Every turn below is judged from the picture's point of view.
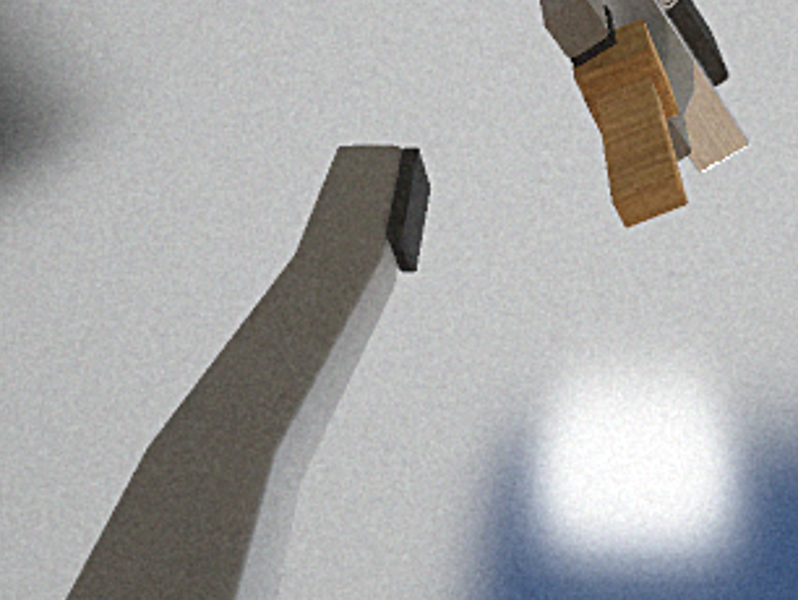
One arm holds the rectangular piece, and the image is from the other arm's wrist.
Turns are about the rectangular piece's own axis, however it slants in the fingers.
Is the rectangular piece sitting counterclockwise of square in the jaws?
No
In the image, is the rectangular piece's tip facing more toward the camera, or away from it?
Toward
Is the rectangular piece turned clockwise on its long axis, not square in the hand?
Yes
